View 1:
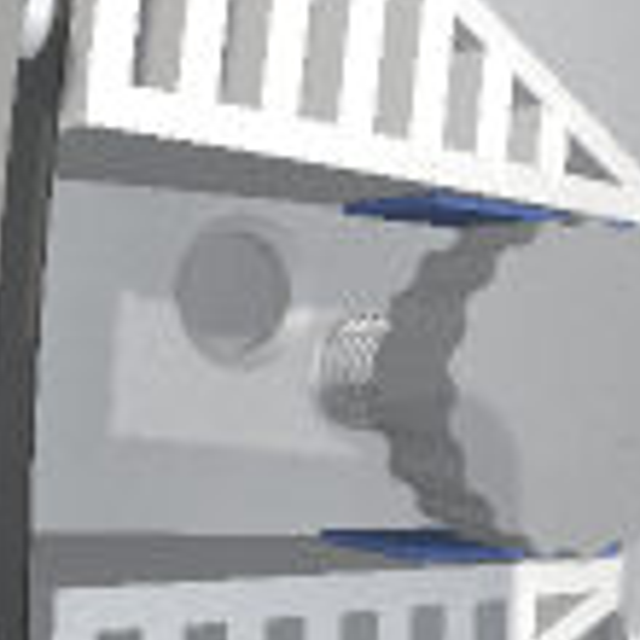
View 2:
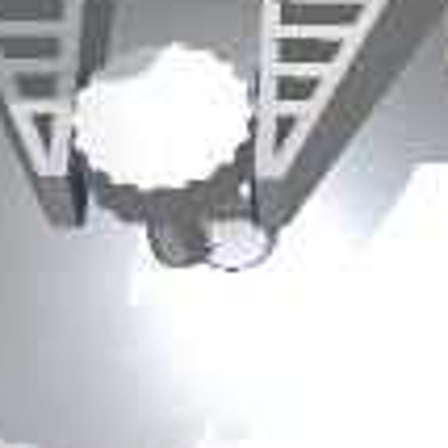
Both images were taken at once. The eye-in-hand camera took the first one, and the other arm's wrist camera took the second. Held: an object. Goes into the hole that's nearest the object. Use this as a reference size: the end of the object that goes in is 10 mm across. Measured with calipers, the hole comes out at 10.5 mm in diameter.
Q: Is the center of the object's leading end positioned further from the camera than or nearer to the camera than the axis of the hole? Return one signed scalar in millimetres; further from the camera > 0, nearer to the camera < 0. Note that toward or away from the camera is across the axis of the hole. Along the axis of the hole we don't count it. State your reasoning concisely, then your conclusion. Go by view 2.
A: View 2: tip at [183, 242], hole at [233, 232]
View 1: tip at [357, 371], hole at [246, 292]
Let g be the gap along the axis, d the offset away from view 2's camera, and s the offset to the right in view 2
s ≈ -7.5 mm
In view 2 it looks -0.5 mm out along the axis: 0.54 g + 0.84 d + 0.02 s = -0.5
In view 1 it looks 9.4 mm out along the axis: 0.44 g - 0.89 d - 0.07 s = 9.4
Solving: g = 8.4 mm, d = -5.8 mm
So: -5.8

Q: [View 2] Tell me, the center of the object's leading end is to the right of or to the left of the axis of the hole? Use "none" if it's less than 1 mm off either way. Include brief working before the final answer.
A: Tip at [183, 242], hole at [233, 232]
Gap along the axis ≈ 8.4 mm
Pushed straight in, it lands at [187, 272]
Its miss has a component of 51.0 px to the left
Scale that way ≈ 6.77 px/mm
Offset = 51.0 / 6.77 = 7.5 mm
So: left

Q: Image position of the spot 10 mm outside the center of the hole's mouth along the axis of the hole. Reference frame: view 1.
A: [300, 290]

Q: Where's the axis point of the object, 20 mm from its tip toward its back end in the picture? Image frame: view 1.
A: [492, 381]

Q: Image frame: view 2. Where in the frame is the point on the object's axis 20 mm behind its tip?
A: [170, 164]

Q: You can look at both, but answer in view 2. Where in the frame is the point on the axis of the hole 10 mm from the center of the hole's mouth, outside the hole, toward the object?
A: [229, 195]

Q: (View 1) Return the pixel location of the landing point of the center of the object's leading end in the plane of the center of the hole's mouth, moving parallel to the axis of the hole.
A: [311, 368]

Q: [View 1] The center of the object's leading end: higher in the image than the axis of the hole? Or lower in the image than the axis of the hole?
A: lower

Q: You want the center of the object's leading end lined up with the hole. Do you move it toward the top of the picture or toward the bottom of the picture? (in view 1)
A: up
